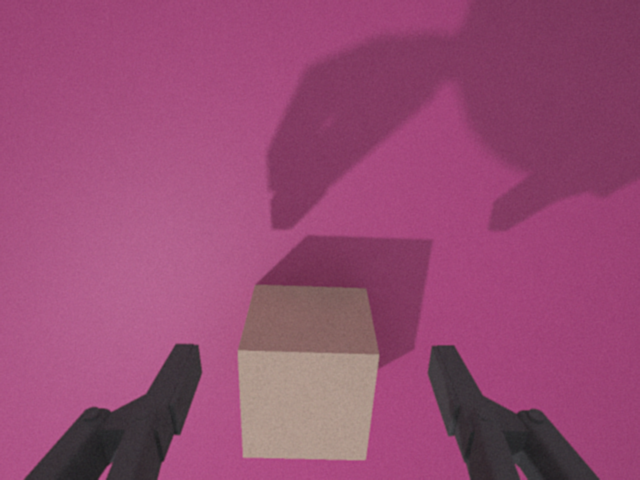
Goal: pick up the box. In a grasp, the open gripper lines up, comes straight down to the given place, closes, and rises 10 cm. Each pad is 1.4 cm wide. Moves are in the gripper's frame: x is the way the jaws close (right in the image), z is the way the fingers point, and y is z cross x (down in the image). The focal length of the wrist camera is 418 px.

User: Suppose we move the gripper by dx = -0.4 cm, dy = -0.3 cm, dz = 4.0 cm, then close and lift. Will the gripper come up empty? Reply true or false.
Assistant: true
